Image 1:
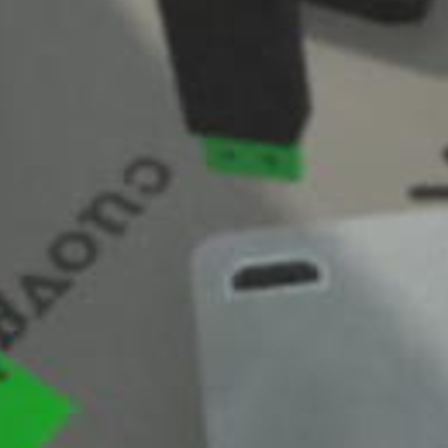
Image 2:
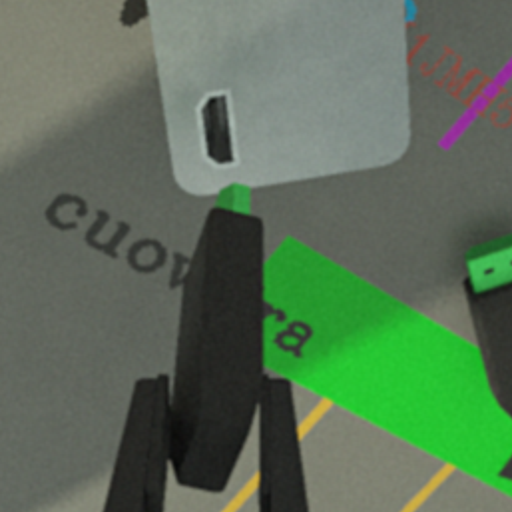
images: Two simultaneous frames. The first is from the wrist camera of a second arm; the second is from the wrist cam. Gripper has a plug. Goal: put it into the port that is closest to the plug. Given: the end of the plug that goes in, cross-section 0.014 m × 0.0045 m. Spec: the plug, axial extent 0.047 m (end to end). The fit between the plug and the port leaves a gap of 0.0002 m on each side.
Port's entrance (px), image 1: [275, 275]
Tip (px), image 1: [258, 167]
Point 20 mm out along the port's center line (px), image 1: [271, 203]
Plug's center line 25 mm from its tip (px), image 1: [233, 34]
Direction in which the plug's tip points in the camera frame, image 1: [0.08, 0.65, 0.76]
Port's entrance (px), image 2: [217, 130]
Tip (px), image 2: [224, 215]
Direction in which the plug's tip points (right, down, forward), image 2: [0.00, -0.46, 0.89]
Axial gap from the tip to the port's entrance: 26.7 mm
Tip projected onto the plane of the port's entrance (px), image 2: [208, 139]
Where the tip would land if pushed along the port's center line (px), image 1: [265, 266]
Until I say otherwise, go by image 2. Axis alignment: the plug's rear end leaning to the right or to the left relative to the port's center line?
Left
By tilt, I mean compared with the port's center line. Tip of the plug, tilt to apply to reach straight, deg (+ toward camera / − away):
-4°
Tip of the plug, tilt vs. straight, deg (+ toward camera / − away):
4°
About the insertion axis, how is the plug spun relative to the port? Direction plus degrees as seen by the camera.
CW 23°
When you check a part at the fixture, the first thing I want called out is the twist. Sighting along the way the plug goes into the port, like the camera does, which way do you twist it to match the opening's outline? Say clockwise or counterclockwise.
counterclockwise
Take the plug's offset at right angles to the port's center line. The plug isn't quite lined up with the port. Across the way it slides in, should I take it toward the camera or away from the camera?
toward
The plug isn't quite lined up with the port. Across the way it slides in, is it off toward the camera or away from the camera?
away
